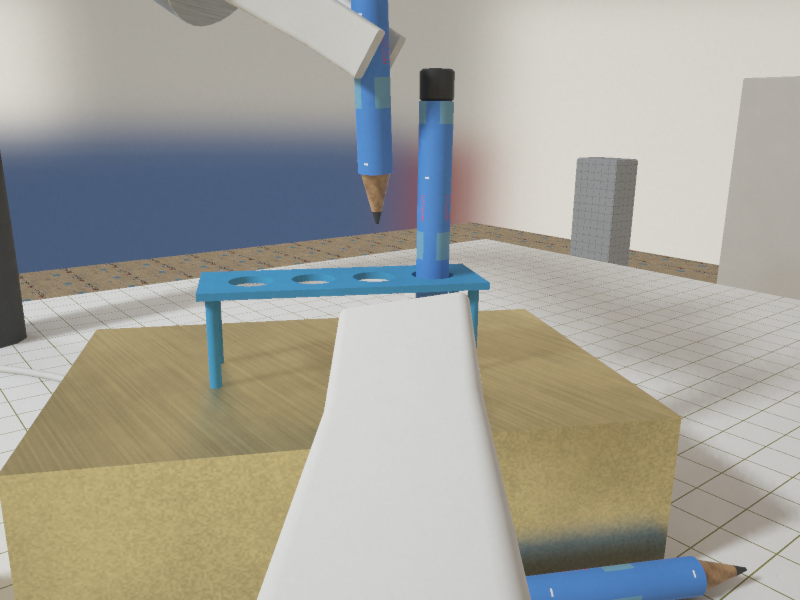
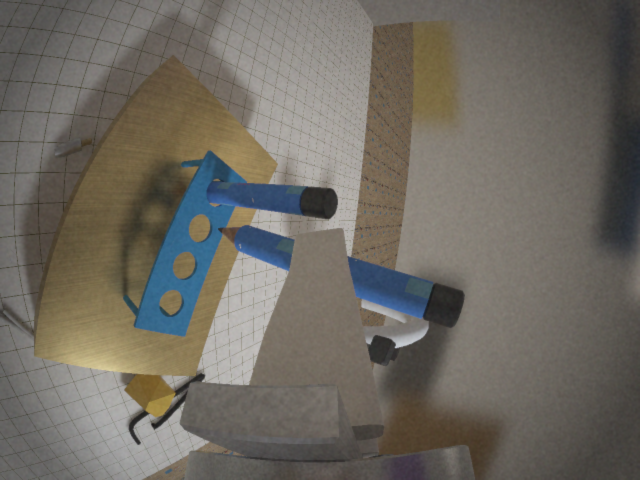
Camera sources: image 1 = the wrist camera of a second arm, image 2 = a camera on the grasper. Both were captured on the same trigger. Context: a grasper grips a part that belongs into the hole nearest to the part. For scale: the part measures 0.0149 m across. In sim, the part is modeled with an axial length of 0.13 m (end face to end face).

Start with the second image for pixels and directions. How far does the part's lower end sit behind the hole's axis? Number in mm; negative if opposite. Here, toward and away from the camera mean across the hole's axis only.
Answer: -2.7
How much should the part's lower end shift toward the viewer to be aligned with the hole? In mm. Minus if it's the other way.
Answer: -2.7
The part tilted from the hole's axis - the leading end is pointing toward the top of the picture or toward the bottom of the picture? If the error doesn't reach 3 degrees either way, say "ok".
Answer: Up
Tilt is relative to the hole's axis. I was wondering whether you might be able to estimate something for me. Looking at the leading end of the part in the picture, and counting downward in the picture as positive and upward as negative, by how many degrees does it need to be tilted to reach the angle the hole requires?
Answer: +3.9°
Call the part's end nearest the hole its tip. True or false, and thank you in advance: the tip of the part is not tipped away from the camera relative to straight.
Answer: True
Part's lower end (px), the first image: [377, 223]
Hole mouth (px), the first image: [374, 276]
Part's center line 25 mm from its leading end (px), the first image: [375, 166]
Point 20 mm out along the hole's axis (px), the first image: [374, 232]
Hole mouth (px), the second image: [201, 228]
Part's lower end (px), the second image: [218, 229]
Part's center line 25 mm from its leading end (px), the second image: [247, 239]
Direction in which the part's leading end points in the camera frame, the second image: [-0.86, -0.25, 0.45]
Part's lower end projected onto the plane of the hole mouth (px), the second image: [198, 223]
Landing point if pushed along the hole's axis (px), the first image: [377, 274]
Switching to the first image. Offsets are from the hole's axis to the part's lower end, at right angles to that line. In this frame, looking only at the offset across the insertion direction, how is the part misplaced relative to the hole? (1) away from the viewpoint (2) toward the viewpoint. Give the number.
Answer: 1
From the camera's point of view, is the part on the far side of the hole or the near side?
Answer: The far side
